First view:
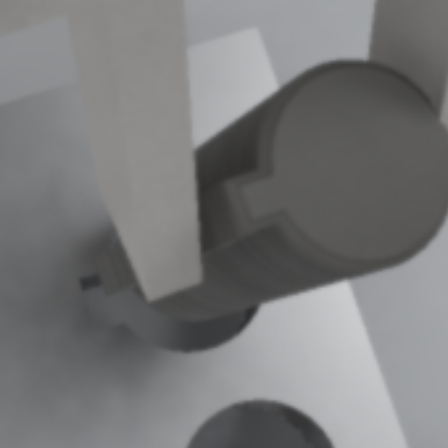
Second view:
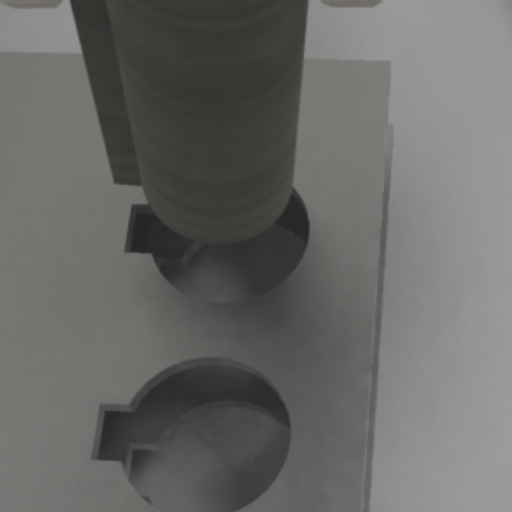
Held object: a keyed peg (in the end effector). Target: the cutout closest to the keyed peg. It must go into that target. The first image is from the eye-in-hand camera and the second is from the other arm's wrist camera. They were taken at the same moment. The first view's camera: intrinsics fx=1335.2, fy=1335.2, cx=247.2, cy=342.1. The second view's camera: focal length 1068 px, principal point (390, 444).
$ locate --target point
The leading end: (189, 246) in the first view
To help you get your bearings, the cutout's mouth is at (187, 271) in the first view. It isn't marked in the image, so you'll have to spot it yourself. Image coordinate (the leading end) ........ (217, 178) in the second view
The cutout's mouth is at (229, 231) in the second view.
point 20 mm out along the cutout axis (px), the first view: (203, 245)
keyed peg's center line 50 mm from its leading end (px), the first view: (342, 173)
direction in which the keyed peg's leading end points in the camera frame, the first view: [-0.32, 0.07, 0.94]
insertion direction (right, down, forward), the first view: [-0.14, 0.10, 0.98]
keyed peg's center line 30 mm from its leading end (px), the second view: (210, 33)
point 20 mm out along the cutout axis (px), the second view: (200, 140)
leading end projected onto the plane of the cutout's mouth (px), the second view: (230, 219)
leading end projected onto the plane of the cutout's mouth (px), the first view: (182, 258)

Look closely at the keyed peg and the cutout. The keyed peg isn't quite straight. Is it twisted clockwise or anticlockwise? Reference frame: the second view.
anticlockwise

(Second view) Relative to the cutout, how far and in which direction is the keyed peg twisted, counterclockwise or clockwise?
It's twisted 2° counterclockwise.

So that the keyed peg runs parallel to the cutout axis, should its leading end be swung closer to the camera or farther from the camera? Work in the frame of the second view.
closer

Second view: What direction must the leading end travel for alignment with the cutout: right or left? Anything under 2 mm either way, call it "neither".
neither

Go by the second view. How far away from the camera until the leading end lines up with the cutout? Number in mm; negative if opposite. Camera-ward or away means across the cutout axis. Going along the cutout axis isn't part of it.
-1.8

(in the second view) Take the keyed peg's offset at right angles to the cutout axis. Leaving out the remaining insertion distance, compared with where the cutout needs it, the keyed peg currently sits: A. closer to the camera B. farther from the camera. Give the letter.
B

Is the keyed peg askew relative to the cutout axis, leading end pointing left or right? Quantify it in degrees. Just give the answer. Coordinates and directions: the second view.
left, 7°

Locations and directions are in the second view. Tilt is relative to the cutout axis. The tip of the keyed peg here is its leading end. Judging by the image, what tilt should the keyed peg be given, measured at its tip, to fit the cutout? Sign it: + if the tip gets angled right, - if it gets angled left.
7°
